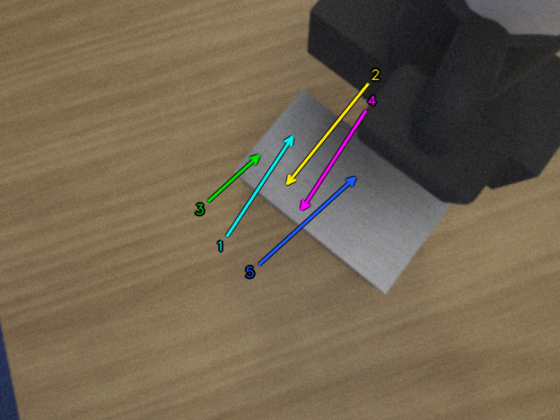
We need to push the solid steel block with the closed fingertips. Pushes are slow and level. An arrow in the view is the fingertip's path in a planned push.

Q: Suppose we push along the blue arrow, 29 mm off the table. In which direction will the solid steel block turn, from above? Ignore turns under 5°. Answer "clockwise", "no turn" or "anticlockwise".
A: no turn
